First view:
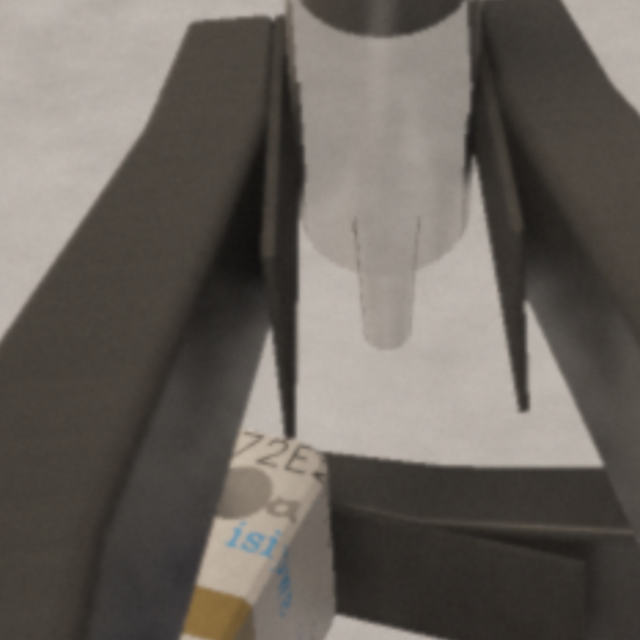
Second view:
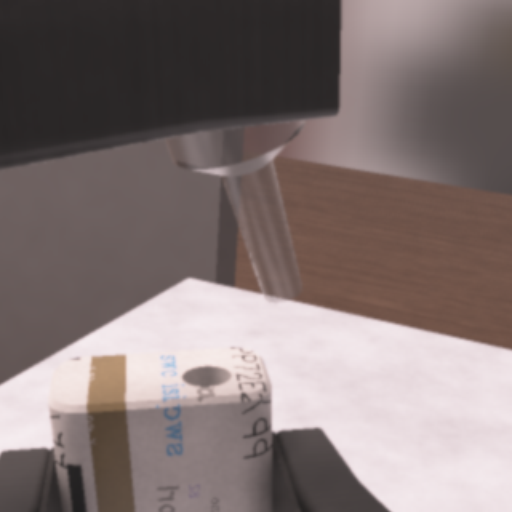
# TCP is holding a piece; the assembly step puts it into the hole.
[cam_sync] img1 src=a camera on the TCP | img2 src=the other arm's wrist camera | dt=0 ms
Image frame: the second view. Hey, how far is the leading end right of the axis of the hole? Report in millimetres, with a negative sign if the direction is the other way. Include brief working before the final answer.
Leading end at [283, 292], hole at [206, 376]
Gap along the axis ≈ 16.1 mm
Pushed straight in, it lands at [283, 412]
Its miss has a component of 75.8 px right
Scale that way ≈ 7.56 px/mm
Offset = 75.8 / 7.56 = 10.0 mm
=> 10.0

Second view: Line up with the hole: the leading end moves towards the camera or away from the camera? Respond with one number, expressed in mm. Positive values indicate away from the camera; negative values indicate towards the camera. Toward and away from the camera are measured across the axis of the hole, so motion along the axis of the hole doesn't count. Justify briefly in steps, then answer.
The second view: leading end at [283, 292], hole at [206, 376]
The first view: leading end at [387, 328], hole at [237, 492]
Let g be the gap along the axis, d the offset away from the second view's camera, and s the offset to the right in the second view
s ≈ 10.0 mm
In the second view it looks 9.6 mm out along the axis: 0.91 g + 0.42 d - 0.02 s = 9.6
In the first view it looks 15.2 mm across the axis (right is positive): -0.8 d + 0.59 s = 15.2
Solving: g = 16.1 mm, d = -11.6 mm
=> 11.6

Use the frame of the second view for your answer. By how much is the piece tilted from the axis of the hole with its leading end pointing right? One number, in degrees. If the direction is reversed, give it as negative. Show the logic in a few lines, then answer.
Leading end at [283, 292]
10 mm back along its center line: [261, 216]
If it were straight, that would be at [283, 208]
The difference has a component of 22.6 px left
At about 8.84 px/mm, that's 22.6 / 8.84 = 2.6 mm
Its rear end leans asin(2.6 / 10) = 15° that way, so its leading end points right
=> 15

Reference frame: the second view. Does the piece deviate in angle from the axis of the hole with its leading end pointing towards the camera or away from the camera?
Away

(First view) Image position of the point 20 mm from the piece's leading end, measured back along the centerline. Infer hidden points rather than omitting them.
[385, 199]

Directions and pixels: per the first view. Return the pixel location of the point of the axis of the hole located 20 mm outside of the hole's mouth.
[222, 328]

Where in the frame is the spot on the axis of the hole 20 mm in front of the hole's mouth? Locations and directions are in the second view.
[200, 234]

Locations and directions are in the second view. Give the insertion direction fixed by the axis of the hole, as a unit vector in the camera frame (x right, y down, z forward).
[0.01, 0.90, 0.44]

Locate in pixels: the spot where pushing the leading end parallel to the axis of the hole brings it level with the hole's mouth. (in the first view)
[391, 456]

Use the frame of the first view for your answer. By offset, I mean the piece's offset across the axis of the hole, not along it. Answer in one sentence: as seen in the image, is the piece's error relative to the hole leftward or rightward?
Its error is rightward.

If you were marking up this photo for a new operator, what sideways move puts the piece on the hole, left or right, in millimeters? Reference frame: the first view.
Left, 15.1 mm

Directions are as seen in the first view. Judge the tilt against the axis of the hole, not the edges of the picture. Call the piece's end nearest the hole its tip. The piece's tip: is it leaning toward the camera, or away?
away
